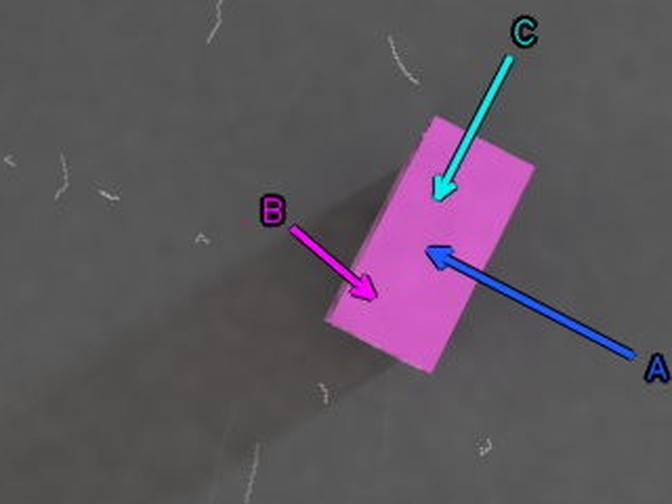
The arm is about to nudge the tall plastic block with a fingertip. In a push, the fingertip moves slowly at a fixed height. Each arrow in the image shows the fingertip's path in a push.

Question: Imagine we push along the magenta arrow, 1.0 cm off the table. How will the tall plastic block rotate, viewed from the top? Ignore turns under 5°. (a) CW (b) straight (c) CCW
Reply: c
